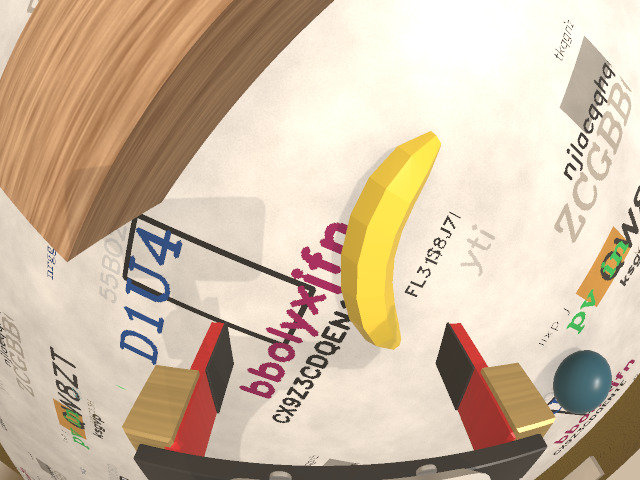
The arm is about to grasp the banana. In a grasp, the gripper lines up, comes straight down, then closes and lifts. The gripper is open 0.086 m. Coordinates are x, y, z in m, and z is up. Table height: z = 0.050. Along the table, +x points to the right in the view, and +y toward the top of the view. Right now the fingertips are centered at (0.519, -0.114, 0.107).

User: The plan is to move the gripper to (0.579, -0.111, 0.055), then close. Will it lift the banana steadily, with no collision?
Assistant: No

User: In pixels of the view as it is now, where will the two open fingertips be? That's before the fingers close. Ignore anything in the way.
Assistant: (365, 277) and (503, 275)

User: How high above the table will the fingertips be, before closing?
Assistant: 0.005 m

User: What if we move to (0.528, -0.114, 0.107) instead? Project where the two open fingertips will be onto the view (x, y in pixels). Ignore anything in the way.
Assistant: (252, 344) and (460, 341)
